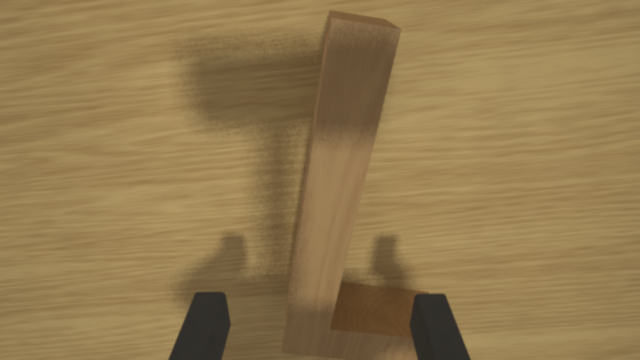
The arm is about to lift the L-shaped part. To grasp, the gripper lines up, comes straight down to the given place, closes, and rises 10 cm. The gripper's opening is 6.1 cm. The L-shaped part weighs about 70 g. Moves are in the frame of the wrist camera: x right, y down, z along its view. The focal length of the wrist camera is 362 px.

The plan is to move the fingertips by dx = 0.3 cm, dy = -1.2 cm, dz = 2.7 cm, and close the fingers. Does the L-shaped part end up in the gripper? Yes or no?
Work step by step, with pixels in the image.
Open fingertips: [251, 256] and [400, 257]
Their height above the table: 2.4 cm
Way in: clear.
The fingers overlap it by 0.6 cm from their tips.
Width at the pads: 2.1 cm
Once gripped, the pads press on it head-on.
Weight: about 70 g
Center of mass: [342, 244], 0.9 cm horizontally from the middle of where it's gripped
The pads can hold that.
Answer: Yes
